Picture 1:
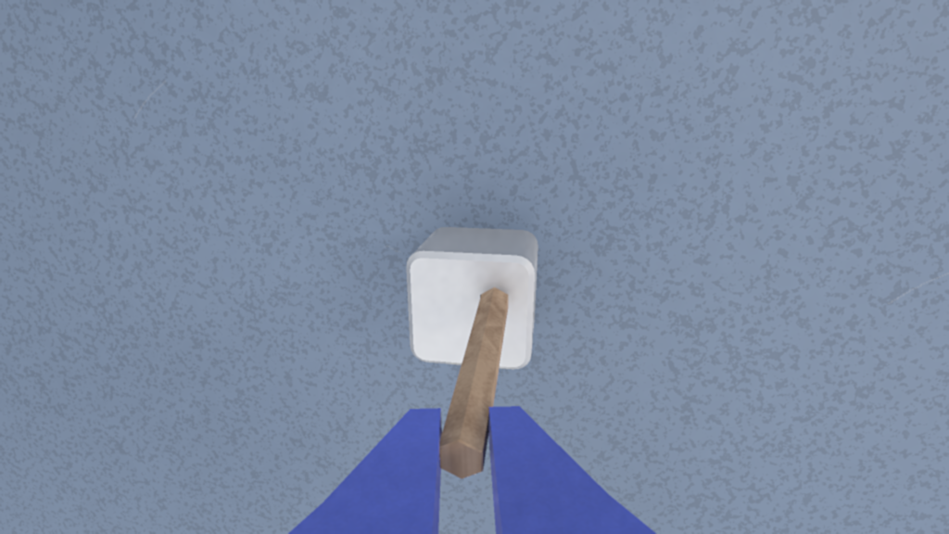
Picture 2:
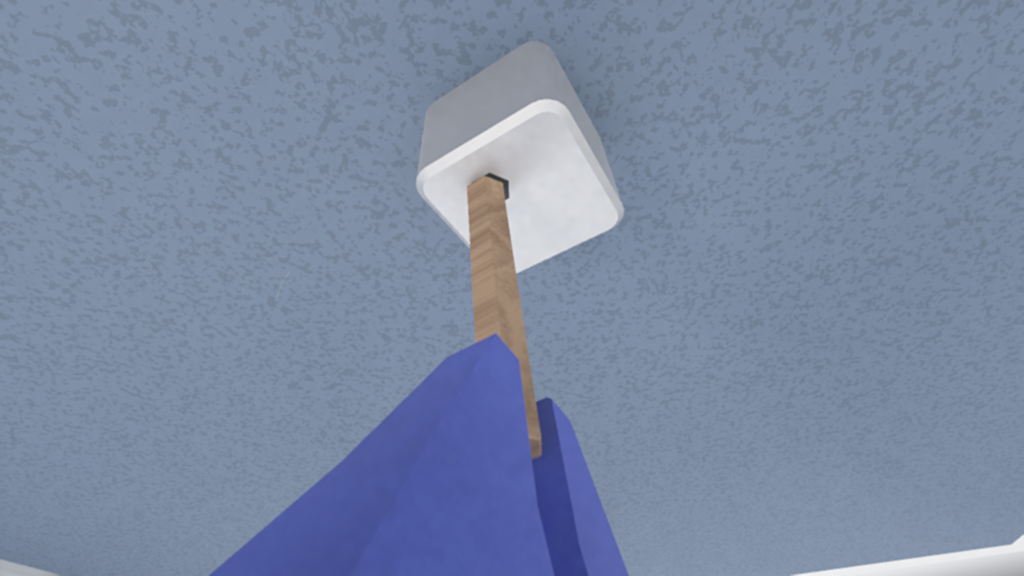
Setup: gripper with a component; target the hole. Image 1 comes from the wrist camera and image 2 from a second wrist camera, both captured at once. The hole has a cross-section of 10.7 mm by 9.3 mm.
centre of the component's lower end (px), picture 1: (494, 300)
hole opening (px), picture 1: (493, 302)
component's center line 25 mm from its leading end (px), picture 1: (486, 339)
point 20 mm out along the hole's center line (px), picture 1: (485, 329)
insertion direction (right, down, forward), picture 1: [0.16, -0.32, 0.93]
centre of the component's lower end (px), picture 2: (485, 192)
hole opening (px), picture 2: (490, 190)
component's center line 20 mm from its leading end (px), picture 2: (490, 241)
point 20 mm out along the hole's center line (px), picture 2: (492, 242)
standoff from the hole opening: 0.8 mm
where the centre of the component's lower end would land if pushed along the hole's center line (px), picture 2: (485, 191)
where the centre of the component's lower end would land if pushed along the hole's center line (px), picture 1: (495, 299)
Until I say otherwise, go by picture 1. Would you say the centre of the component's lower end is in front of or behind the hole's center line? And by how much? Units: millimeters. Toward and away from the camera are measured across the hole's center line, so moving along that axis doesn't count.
1.3 mm in front
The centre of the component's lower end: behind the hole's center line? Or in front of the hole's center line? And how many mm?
1.3 mm in front
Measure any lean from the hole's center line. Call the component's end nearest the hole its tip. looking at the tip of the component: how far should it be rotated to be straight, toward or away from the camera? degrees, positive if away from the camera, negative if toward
+3°
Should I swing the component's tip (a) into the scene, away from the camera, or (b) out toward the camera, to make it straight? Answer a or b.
a
